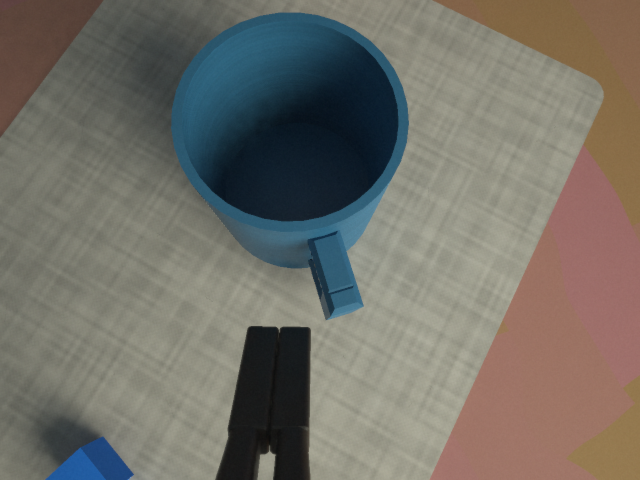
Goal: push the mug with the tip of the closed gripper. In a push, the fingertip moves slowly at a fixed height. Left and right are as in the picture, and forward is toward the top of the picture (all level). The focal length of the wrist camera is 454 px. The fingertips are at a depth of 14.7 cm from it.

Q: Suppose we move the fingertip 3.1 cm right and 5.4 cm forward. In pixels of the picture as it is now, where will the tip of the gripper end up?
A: (372, 179)

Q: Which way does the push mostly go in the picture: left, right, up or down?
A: up

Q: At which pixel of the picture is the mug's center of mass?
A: (299, 179)

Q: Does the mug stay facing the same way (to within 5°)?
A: No
